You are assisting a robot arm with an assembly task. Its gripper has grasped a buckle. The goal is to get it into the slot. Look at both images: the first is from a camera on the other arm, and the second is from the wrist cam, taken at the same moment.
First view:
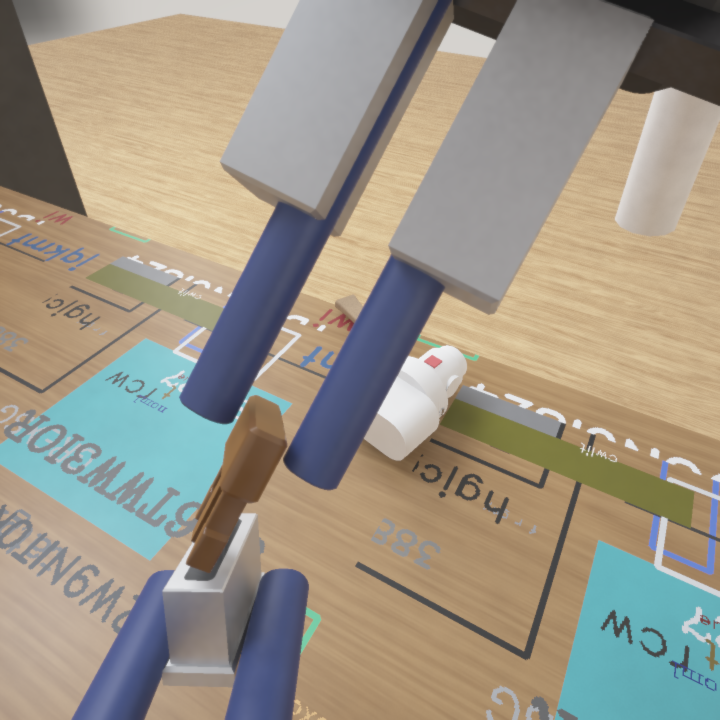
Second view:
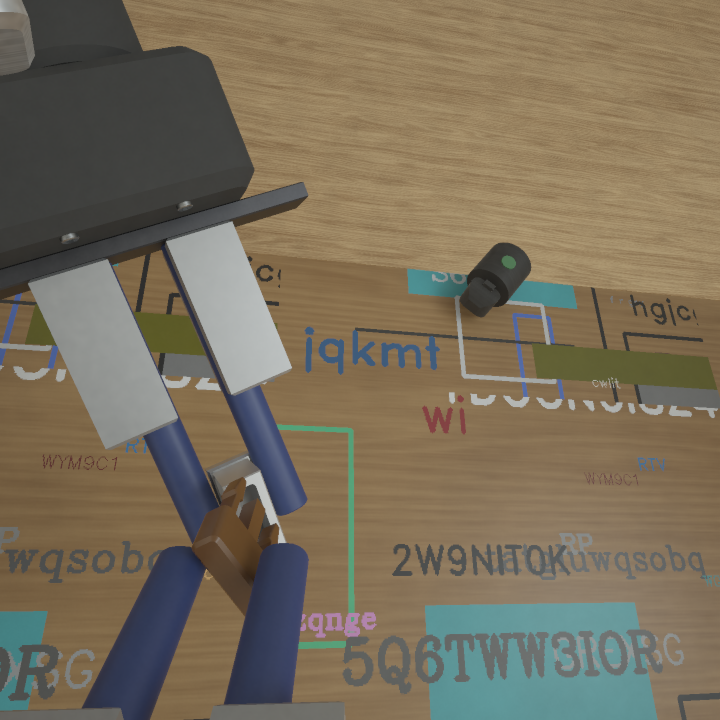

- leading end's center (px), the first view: (202, 541)
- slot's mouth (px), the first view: (215, 546)
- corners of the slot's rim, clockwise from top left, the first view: (217, 518), (243, 518), (212, 581), (181, 580)
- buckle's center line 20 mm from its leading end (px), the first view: (243, 464)
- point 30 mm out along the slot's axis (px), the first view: (205, 429)
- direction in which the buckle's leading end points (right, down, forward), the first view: [-0.47, 0.88, 0.07]
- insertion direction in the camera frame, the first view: [0.01, 0.97, 0.23]
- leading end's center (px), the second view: (254, 506)
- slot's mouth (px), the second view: (258, 522)
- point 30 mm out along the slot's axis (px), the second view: (284, 556)
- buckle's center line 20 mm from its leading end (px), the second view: (241, 548)
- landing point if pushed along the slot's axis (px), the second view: (249, 500)
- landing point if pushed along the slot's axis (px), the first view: (204, 567)
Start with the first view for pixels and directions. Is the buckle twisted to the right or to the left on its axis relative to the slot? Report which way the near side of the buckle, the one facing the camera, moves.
right
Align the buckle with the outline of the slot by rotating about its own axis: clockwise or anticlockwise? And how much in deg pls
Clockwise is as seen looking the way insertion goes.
clockwise, 13°
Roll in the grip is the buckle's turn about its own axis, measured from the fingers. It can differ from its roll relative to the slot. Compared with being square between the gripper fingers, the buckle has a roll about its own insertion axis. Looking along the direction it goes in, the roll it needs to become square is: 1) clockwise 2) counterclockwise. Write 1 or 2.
1
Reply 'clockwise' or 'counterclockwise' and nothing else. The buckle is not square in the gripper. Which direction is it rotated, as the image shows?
counterclockwise
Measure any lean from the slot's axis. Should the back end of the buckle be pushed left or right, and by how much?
Left, 30°
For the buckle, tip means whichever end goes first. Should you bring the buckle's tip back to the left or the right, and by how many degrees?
The right, 30°
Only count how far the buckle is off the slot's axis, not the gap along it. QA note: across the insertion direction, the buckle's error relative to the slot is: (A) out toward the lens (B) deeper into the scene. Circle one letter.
A
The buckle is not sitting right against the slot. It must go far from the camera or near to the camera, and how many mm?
Far from the camera, by 8 mm.
